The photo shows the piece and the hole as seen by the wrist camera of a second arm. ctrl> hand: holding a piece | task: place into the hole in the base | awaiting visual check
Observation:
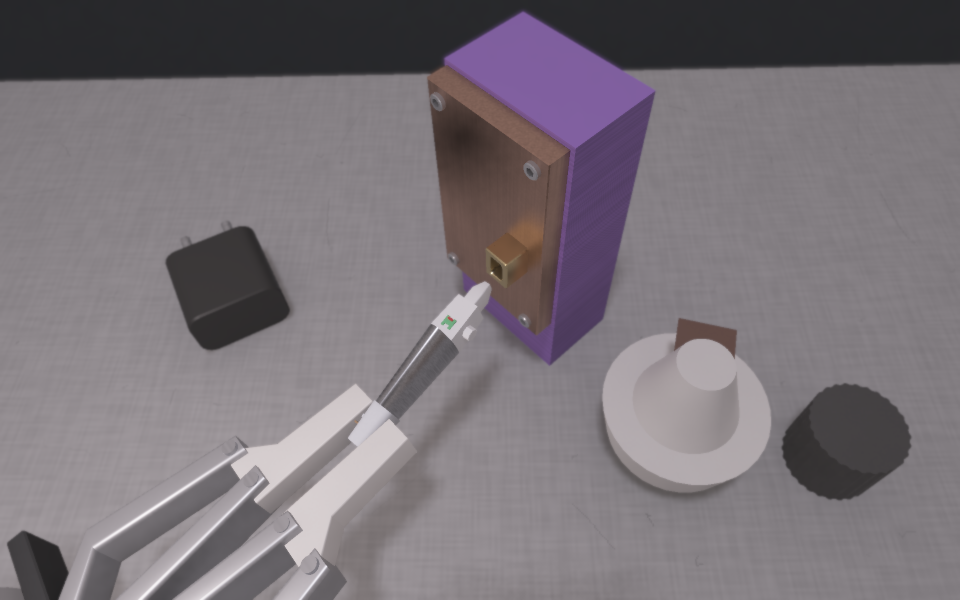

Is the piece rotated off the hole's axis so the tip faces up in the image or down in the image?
Up

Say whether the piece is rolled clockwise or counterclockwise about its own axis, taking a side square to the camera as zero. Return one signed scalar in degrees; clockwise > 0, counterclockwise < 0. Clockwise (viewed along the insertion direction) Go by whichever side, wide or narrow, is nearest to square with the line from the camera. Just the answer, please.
-25

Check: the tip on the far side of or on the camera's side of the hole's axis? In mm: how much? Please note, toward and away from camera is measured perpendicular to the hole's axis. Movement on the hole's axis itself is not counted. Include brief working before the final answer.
Tip at [488, 285], hole at [495, 269]
Gap along the axis ≈ 7.5 mm
Pushed straight in, it lands at [505, 271]
Its miss has a component of 6.0 px towards the camera
Scale that way ≈ 1.26 px/mm
Offset = 6.0 / 1.26 = 4.8 mm
So: Camera's side, 4.8 mm

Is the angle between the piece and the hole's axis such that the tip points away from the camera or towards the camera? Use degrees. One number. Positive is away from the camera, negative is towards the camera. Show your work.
If it were straight, the piece would be seen about 68° from end-on
It's seen about 76° from end-on
Its tail end leans 76 - 68 = 8° away from the camera, so its tip points towards the camera
So: -8

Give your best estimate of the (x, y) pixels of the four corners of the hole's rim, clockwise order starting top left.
[489, 256], [501, 266], [501, 281], [490, 272]

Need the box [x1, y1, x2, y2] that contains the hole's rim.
[489, 256, 501, 281]

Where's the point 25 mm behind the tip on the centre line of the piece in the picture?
[438, 346]

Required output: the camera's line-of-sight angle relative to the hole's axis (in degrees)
66°

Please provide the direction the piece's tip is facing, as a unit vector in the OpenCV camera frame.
[0.61, -0.76, 0.22]

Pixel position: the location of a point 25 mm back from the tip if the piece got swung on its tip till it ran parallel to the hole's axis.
[428, 332]

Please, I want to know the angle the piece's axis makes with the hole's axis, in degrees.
15°
